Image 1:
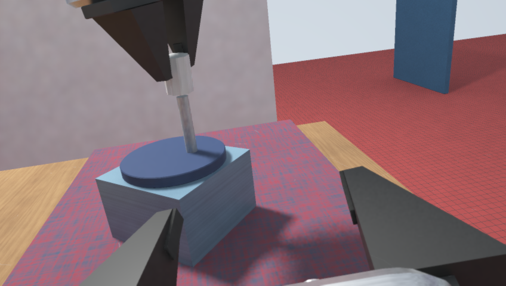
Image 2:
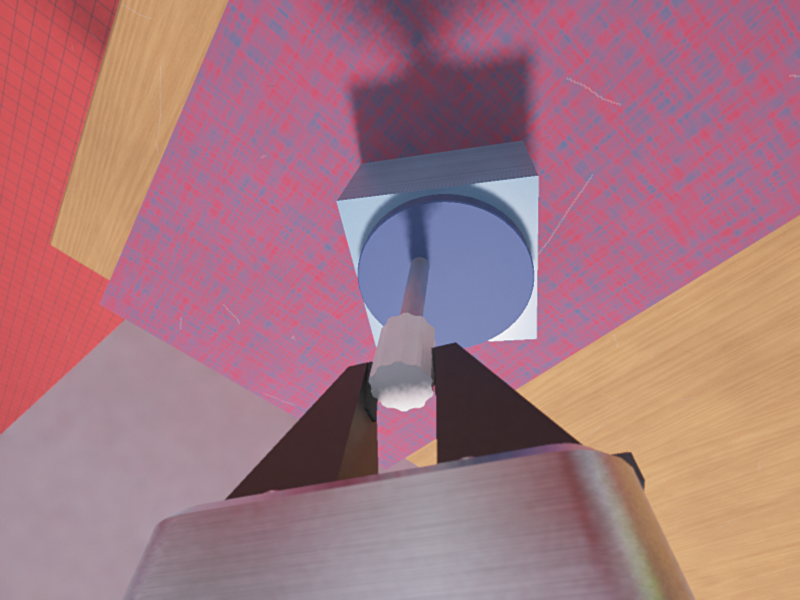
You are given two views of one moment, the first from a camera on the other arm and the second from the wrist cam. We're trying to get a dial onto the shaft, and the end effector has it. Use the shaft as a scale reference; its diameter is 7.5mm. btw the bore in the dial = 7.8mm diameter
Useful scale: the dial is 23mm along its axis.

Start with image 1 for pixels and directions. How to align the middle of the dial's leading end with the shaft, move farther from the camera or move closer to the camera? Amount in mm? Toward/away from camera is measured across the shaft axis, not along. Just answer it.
1.1 mm closer
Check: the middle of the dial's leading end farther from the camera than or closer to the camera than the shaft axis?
farther
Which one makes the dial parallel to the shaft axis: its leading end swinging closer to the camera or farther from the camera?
closer
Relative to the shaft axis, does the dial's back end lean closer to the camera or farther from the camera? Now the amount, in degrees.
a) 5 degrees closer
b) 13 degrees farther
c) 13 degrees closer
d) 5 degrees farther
a
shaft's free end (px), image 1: (182, 96)
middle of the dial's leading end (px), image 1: (180, 91)
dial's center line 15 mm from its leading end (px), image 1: (176, 67)
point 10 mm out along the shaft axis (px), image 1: (179, 80)
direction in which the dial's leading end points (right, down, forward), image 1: [0.06, 0.90, 0.43]
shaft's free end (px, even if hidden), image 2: (409, 327)
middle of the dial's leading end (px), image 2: (408, 336)
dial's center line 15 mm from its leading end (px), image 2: (403, 368)
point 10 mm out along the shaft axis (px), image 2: (405, 348)
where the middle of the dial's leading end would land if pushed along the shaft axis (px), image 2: (409, 330)
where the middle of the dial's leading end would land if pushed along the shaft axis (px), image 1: (181, 96)
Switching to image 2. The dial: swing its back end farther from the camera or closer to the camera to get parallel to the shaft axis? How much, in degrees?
5 degrees farther
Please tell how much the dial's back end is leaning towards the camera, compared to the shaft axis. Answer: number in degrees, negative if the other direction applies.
5
